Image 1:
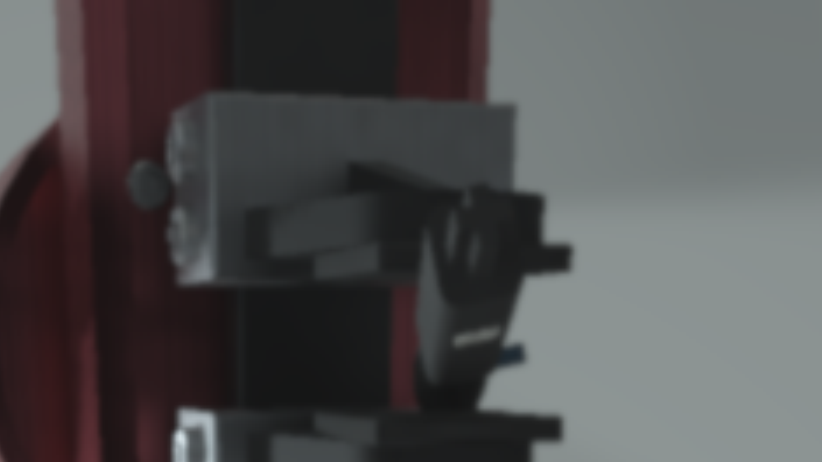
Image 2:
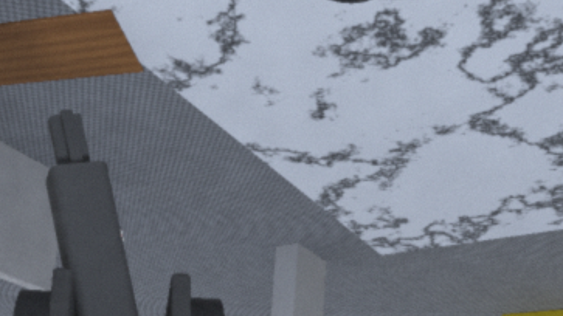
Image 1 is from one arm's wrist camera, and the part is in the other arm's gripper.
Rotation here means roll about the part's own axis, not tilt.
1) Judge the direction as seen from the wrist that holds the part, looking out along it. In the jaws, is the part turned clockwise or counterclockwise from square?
clockwise

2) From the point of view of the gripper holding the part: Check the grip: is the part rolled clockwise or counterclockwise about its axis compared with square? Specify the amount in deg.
12° clockwise
